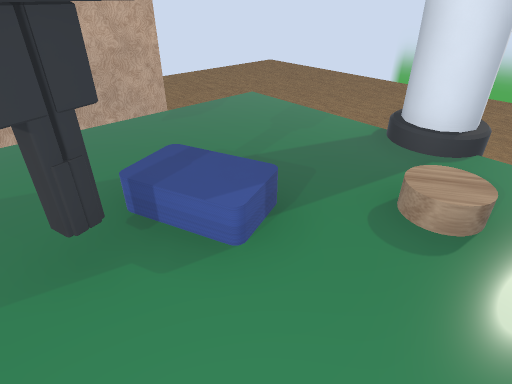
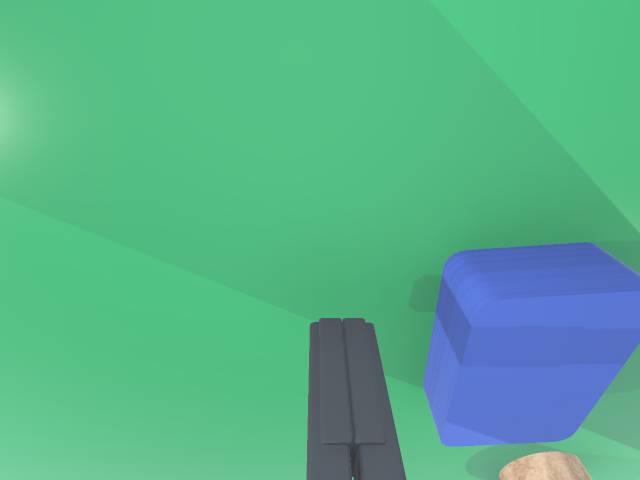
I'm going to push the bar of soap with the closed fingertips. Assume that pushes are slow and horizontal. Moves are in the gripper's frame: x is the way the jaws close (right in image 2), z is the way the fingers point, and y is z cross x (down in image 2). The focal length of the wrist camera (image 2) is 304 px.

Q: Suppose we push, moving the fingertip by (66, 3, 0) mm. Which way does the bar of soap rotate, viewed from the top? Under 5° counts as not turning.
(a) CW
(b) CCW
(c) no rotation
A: a

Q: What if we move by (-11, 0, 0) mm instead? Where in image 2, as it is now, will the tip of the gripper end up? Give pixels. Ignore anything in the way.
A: (309, 336)
